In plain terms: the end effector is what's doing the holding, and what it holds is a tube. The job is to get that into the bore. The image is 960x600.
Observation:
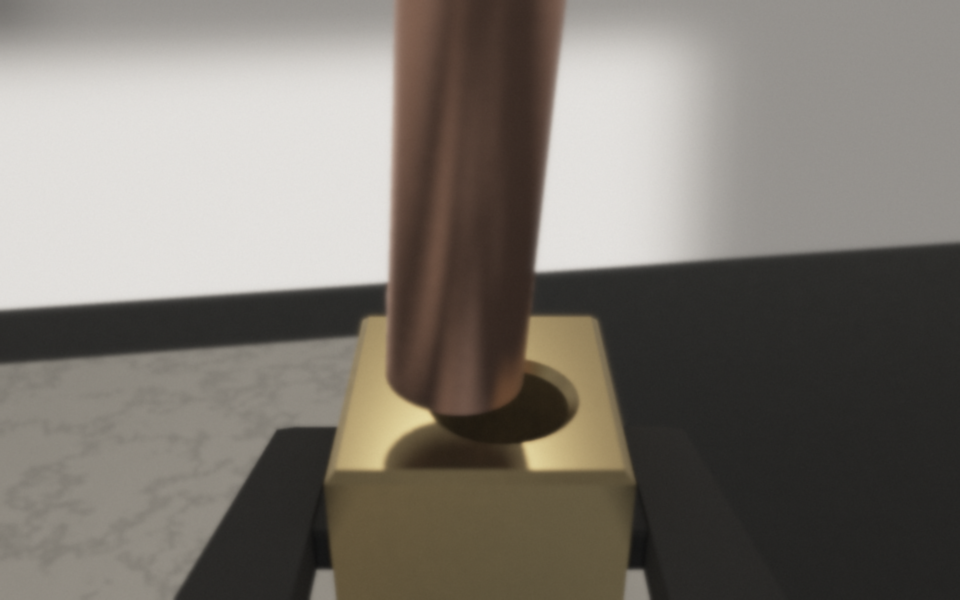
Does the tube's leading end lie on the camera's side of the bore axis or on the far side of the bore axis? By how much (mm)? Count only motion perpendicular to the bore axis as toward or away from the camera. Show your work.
Tip at (454, 373), bore at (502, 397)
Gap along the axis ≈ 5.0 mm
Pushed straight in, it lands at (455, 421)
Its miss has a component of 23.7 px towards the camera
Scale that way ≈ 6.43 px/mm
Offset = 23.7 / 6.43 = 3.7 mm
Answer: 3.7 mm to the camera's side

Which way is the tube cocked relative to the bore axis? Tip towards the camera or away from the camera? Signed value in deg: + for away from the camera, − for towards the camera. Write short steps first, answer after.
Tip at (454, 373)
20 mm back along its center line: (469, 152)
If it were straight, that would be at (450, 149)
The difference has a component of 1.8 px towards the camera
At about 4.38 px/mm, that's 1.8 / 4.38 = 0.4 mm
Its rear end leans asin(0.4 / 20) = 1° that way, so its tip points away from the camera
Answer: 1

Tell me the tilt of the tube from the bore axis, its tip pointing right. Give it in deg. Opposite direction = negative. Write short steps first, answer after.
Tip at (454, 373)
20 mm back along its center line: (469, 152)
If it were straight, that would be at (450, 149)
The difference has a component of 19.0 px right
At about 13.31 px/mm, that's 19.0 / 13.31 = 1.4 mm
Its rear end leans asin(1.4 / 20) = 4° that way, so its tip points left
Answer: -4

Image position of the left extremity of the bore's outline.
(435, 397)

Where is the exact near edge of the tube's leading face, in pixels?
(452, 414)

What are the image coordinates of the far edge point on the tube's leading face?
(456, 337)

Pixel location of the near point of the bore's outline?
(504, 437)

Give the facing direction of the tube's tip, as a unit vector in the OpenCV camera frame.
[-0.07, 0.87, 0.49]

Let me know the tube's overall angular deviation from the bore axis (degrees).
4
